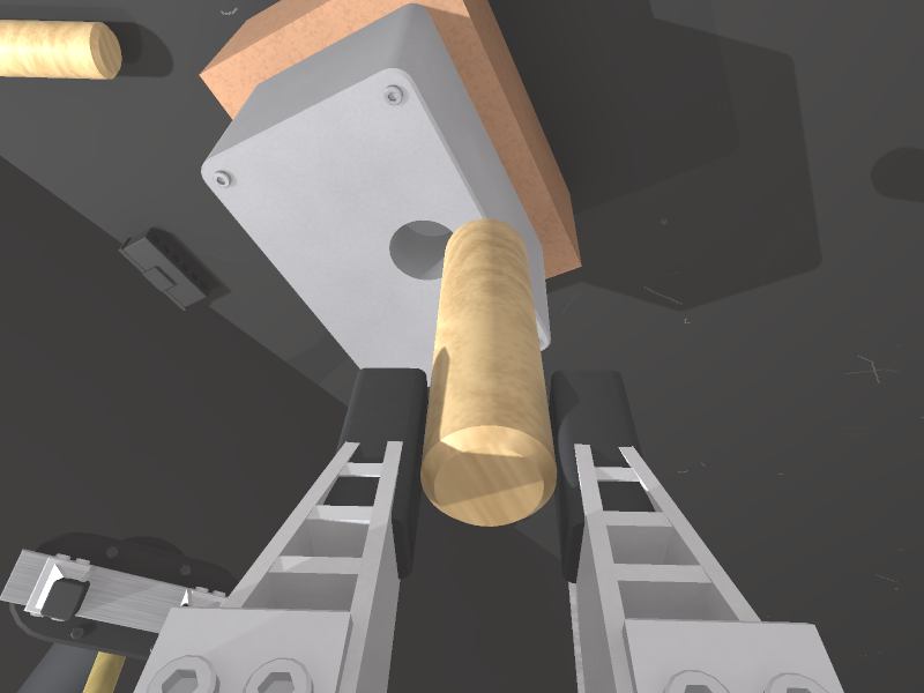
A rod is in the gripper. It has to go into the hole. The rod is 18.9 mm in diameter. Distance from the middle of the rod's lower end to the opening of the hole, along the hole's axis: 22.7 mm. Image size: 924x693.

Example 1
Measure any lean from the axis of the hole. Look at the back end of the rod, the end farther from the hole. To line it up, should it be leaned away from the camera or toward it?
Away
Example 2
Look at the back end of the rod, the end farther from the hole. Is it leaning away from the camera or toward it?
Toward it
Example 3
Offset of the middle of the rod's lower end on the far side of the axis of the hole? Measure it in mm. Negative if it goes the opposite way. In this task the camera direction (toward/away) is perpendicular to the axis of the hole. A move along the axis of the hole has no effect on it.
-16.8
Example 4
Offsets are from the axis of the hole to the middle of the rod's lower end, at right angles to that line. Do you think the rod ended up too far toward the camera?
Yes
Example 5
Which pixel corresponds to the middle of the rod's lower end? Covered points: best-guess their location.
(485, 253)
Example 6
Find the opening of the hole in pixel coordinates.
(425, 251)
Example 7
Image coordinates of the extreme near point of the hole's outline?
(426, 220)
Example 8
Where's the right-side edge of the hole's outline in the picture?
(461, 254)
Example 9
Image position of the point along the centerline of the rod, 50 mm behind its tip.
(487, 381)
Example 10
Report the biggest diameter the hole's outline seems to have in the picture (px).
72 px
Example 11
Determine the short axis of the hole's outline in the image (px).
59 px
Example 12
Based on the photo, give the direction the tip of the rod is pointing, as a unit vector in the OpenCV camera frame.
[0.02, -0.54, 0.84]
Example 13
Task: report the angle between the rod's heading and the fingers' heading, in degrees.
3 degrees
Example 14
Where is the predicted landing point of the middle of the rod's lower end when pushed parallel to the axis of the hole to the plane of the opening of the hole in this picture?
(486, 202)
